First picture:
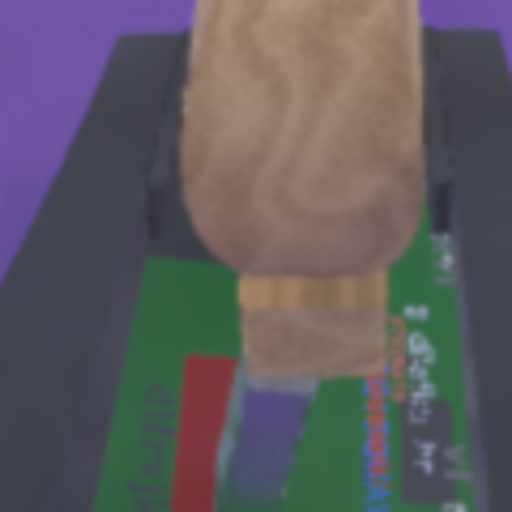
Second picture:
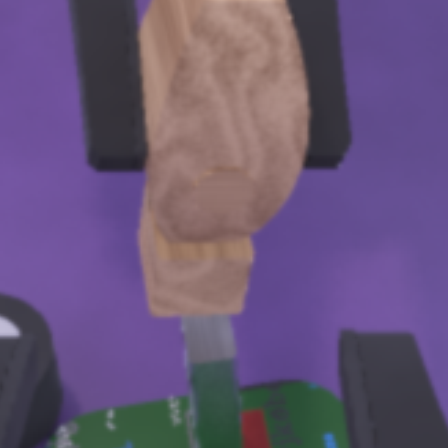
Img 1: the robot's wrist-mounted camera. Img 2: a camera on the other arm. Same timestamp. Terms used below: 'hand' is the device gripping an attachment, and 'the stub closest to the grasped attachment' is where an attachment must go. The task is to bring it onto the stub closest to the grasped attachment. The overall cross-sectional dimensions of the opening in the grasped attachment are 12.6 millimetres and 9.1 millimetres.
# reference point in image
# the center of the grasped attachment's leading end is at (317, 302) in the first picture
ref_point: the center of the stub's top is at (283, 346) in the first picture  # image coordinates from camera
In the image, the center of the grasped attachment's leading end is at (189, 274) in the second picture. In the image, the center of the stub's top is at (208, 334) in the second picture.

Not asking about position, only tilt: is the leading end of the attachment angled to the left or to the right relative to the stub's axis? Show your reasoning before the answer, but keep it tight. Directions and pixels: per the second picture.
Leading end at (189, 274)
50 mm back along its center line: (228, 36)
If it were straight, that would be at (165, 41)
The difference has a component of 63.4 px to the right
At about 6.95 px/mm, that's 63.4 / 6.95 = 9.1 mm
Its rear end leans asin(9.1 / 50) = 10° that way, so its leading end points to the left
Answer: Left
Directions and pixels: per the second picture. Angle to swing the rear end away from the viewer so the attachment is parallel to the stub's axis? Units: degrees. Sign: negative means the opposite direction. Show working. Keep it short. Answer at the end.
If it were straight, the attachment would be seen about 42° from end-on
It's seen about 44° from end-on
Its rear end leans 44 - 42 = 2° away from the viewer, so its leading end points toward the viewer
Answer: -2
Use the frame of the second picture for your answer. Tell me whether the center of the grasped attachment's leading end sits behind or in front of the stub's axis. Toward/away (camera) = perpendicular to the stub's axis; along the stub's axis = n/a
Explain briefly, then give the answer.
The second picture: leading end at (189, 274), stub at (208, 334)
The first picture: leading end at (317, 302), stub at (283, 346)
Let g be the gap along the axis, d the offset away from the second picture's camera, and s the offset to the right in the second picture
s ≈ -2.2 mm
In the second picture it looks 10.3 mm out along the axis: 0.64 g + 0.77 d + 0.01 s = 10.3
In the first picture it looks 5.5 mm out along the axis: 0.54 g - 0.83 d - 0.1 s = 5.5
Solving: g = 13.3 mm, d = 2.3 mm
Answer: Behind
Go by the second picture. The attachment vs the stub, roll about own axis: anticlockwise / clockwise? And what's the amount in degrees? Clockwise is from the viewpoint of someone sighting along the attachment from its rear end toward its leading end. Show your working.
Across its leading end, its midline runs from (143, 275) to (234, 273)
Matched to the stub, that would run from (143, 275) to (234, 273)
So it's rolled about 0°
Answer: 0°
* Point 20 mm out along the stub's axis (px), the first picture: (309, 246)
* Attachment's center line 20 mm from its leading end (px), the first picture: (312, 192)
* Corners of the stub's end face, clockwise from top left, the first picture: (251, 299), (318, 305), (316, 394), (246, 389)
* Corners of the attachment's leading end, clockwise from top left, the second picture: (137, 235), (225, 233), (243, 314), (150, 318)
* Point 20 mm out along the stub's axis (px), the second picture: (200, 255)
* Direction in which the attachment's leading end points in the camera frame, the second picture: [-0.15, 0.76, 0.63]
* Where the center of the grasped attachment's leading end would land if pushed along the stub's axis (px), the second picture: (194, 325)
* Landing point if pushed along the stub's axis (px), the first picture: (299, 366)
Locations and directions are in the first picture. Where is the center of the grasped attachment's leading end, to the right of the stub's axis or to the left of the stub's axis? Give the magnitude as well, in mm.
2.5 mm right
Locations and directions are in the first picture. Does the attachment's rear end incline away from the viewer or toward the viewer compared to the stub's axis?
Toward
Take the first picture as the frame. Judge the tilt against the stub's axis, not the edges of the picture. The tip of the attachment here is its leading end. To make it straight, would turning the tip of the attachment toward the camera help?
Yes
